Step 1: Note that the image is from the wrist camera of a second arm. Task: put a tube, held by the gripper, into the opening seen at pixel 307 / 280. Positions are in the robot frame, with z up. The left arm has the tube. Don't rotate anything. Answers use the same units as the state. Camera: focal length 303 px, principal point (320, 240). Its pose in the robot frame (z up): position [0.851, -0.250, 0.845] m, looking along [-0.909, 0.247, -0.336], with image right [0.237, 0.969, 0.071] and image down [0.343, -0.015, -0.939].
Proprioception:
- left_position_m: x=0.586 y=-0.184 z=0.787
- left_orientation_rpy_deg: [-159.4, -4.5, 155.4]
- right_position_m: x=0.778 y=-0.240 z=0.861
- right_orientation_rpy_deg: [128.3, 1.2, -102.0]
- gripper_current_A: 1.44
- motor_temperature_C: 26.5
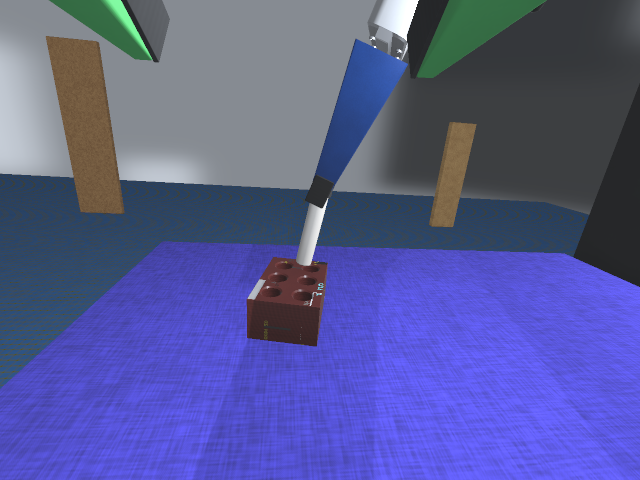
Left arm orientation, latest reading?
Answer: [-159.4, -4.5, 155.4]
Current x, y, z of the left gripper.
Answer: x=0.586 y=-0.184 z=0.787
